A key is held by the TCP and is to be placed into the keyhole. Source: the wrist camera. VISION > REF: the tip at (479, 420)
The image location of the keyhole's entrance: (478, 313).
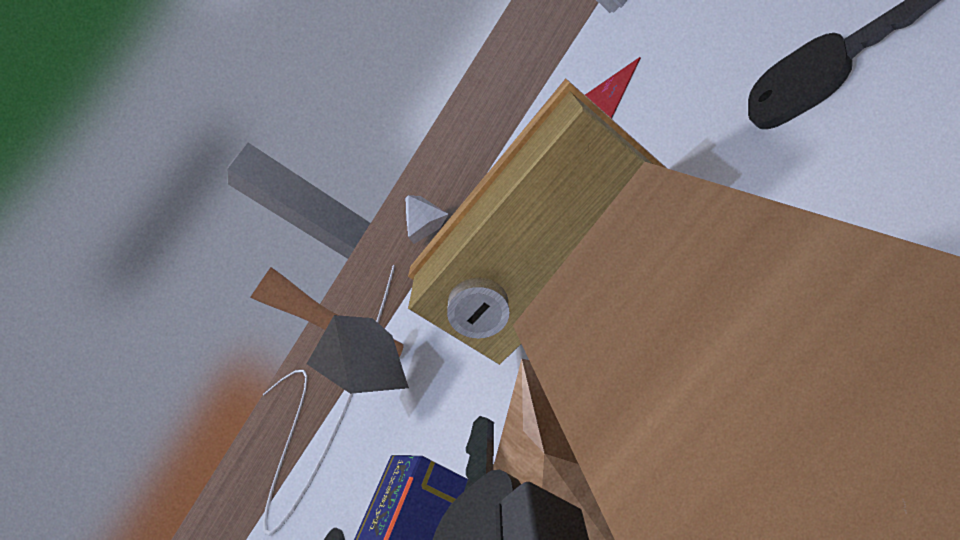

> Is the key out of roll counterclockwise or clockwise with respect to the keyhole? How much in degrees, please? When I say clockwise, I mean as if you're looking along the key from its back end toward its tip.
0°
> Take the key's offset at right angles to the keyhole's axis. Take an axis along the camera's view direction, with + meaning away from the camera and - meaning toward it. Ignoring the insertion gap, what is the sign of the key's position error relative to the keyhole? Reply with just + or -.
-
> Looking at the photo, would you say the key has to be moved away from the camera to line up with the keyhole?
Yes
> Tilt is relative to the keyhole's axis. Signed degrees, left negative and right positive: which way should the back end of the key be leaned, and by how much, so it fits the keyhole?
+2°
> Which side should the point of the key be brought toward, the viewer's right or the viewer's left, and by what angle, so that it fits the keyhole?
The viewer's left, 2°
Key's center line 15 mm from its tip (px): (476, 475)
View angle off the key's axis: 45°
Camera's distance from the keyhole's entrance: 15.5 cm
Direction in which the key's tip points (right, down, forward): [0.04, -0.47, 0.88]
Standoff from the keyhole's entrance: 43.8 mm
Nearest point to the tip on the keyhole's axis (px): (478, 424)
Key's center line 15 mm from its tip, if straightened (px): (479, 476)
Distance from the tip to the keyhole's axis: 1.1 mm
